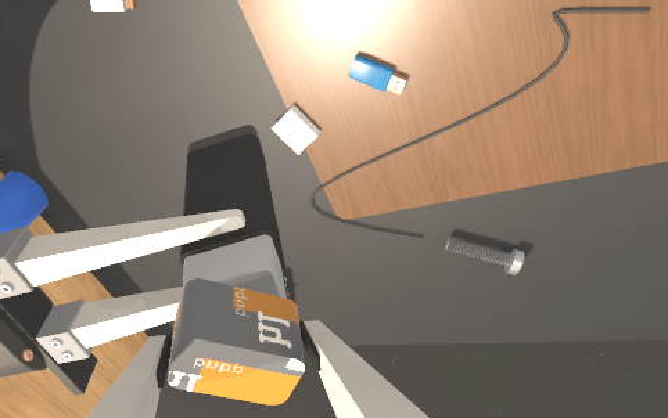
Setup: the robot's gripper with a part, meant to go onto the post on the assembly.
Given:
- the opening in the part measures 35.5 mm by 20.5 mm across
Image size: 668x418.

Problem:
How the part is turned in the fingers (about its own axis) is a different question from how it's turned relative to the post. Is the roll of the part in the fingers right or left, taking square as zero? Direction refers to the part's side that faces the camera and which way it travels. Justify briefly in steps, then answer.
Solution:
Across its leading end, its midline runs from (179, 301) to (289, 325)
Square in the fingers, that would run from (179, 316) to (293, 311)
So it's rolled about 21° right
Answer: Right
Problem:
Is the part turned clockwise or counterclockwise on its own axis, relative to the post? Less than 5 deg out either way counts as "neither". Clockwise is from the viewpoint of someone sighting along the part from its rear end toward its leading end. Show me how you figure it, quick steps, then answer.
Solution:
Across its leading end, its midline runs from (179, 301) to (289, 325)
Matched to the post, that would run from (182, 326) to (291, 300)
So it's rolled about 35° clockwise
Answer: Clockwise
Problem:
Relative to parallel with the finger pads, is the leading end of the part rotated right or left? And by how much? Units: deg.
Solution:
Right, 4 deg
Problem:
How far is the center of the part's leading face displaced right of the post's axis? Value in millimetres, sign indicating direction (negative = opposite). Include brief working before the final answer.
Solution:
Leading end at (236, 313), post at (235, 298)
Gap along the axis ≈ 8.4 mm
Pushed straight on, it lands at (235, 297)
Its miss has a component of 0.3 px left
Scale that way ≈ 2.91 px/mm
Offset = 0.3 / 2.91 = 0.1 mm
Answer: -0.1
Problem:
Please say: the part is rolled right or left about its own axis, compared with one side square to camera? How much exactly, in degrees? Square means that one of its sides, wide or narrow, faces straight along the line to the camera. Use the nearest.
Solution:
Right, 17 deg
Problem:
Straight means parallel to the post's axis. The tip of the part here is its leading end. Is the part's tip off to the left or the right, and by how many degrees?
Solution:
The right, 3°
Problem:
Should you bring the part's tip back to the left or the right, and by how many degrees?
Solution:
The left, 3°
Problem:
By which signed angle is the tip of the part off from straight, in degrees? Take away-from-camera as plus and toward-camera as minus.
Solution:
-2°
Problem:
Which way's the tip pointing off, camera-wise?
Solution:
Toward the camera.
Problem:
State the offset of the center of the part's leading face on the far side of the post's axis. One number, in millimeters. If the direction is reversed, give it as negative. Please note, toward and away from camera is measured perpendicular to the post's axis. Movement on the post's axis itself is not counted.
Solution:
-0.4
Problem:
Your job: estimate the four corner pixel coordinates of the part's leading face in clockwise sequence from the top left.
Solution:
(187, 274), (301, 301), (277, 347), (172, 325)
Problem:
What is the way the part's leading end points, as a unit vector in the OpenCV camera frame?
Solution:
[-0.05, -0.70, 0.71]
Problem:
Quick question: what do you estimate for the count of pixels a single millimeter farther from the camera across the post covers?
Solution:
2.2
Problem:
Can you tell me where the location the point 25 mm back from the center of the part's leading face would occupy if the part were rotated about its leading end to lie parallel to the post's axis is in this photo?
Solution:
(239, 369)
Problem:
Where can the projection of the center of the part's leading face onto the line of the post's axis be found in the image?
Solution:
(236, 314)
